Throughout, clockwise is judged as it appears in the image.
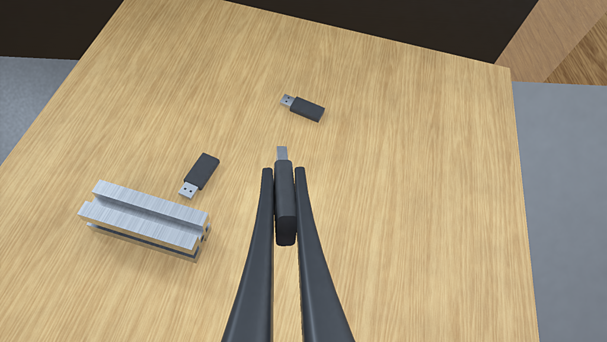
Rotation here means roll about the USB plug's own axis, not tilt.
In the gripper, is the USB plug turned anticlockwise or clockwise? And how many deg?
Clockwise, 5°
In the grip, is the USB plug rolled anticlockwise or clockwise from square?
Clockwise
